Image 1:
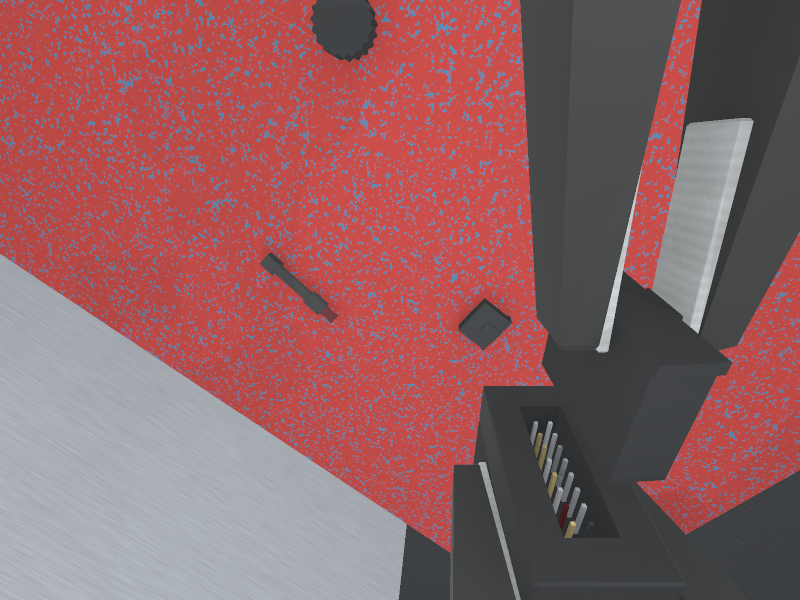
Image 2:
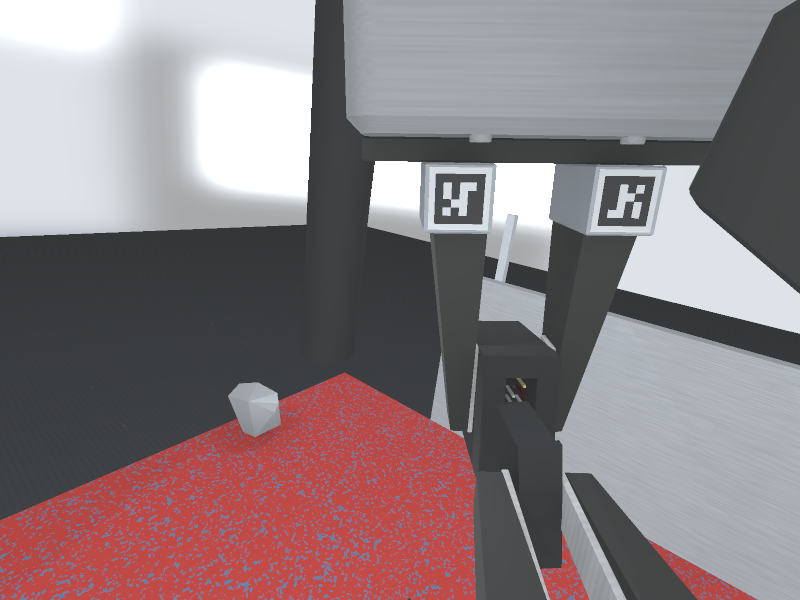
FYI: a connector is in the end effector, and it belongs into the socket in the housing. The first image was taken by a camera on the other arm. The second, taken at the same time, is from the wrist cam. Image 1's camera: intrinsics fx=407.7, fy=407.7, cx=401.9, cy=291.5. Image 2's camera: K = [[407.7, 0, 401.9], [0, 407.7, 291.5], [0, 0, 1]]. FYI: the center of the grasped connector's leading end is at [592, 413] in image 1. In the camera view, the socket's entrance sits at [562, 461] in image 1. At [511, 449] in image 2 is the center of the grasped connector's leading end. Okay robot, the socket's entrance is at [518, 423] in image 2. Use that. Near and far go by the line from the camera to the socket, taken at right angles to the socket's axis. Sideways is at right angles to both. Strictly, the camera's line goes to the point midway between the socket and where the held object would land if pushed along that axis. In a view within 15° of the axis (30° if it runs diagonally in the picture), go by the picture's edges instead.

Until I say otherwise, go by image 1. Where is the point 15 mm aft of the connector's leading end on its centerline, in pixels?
[615, 345]
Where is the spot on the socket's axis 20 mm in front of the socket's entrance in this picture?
[586, 377]
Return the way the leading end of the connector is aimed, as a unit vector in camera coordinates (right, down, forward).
[0.00, 0.87, 0.50]
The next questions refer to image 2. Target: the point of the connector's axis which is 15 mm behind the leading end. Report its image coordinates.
[528, 484]
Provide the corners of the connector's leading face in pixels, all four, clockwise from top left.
[494, 402], [527, 400], [527, 494], [496, 496]
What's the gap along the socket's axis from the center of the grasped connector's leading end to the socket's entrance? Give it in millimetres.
9.4 mm
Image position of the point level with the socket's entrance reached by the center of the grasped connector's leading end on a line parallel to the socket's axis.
[502, 431]
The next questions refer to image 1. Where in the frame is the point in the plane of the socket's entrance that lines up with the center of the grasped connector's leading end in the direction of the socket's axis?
[581, 449]
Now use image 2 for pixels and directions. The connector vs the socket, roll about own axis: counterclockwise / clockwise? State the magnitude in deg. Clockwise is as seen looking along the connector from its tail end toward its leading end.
counterclockwise, 4°
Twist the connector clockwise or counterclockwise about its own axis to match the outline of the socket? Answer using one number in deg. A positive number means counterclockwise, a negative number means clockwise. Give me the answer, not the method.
-4
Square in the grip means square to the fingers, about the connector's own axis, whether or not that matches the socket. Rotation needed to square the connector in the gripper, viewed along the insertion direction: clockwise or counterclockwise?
Clockwise
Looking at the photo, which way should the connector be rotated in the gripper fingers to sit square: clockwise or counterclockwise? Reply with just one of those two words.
clockwise
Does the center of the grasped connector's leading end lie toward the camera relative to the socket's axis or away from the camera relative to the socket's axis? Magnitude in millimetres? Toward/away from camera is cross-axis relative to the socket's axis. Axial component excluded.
0.0 mm
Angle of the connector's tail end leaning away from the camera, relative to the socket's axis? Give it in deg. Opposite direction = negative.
0
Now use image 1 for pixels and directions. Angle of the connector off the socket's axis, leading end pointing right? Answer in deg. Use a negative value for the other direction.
0
